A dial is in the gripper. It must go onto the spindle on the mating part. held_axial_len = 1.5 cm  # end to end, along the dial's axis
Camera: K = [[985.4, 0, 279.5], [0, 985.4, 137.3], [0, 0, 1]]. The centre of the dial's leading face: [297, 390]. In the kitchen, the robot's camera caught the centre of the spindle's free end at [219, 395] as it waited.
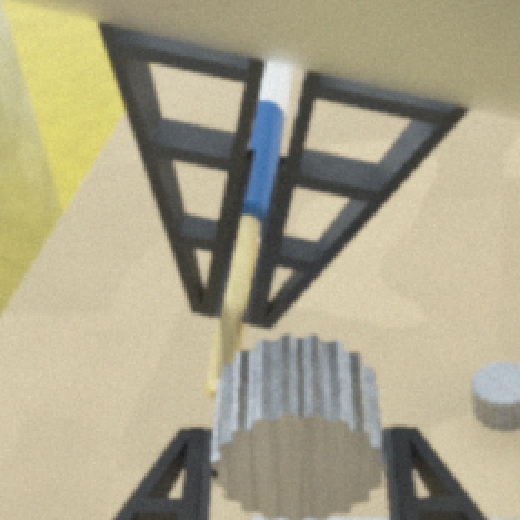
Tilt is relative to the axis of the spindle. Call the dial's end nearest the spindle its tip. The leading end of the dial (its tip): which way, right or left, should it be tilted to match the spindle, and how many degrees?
Right, 4°
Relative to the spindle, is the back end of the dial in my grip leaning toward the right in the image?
Yes
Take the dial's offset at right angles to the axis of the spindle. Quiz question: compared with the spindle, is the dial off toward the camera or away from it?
Toward it
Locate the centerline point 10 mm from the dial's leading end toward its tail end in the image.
[298, 443]
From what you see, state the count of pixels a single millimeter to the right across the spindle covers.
6.2
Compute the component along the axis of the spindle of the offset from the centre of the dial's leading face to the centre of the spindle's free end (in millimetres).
1 mm
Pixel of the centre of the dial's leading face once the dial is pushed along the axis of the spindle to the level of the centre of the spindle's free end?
[297, 385]
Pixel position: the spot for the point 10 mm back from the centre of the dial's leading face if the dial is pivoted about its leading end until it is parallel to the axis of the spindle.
[293, 441]
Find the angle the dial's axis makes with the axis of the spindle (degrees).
4°
